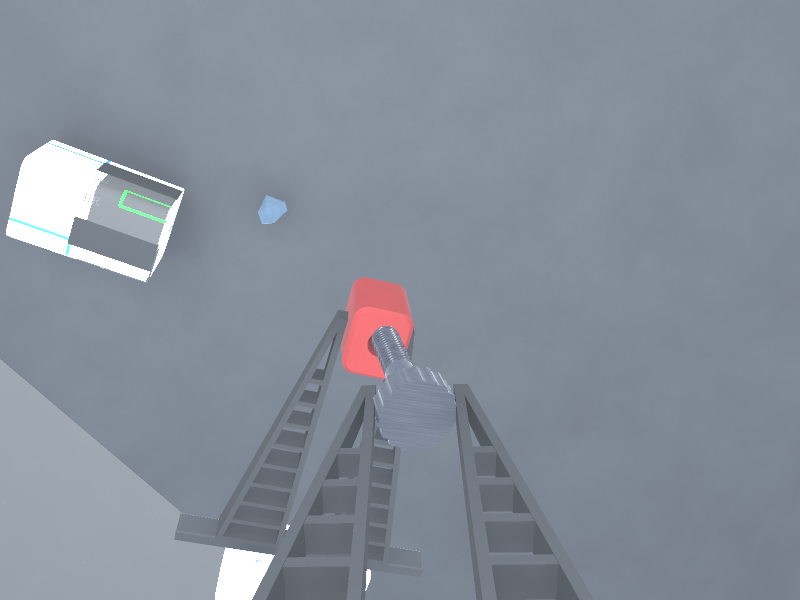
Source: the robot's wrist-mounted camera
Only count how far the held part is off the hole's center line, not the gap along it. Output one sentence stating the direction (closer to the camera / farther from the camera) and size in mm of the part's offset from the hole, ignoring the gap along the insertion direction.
The part is 13.5 mm closer to the camera.
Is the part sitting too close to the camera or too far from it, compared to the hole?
Too close
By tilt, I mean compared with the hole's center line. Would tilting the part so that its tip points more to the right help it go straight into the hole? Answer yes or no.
yes
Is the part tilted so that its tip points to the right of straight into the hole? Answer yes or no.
no
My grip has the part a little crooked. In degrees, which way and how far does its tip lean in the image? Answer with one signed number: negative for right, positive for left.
7°
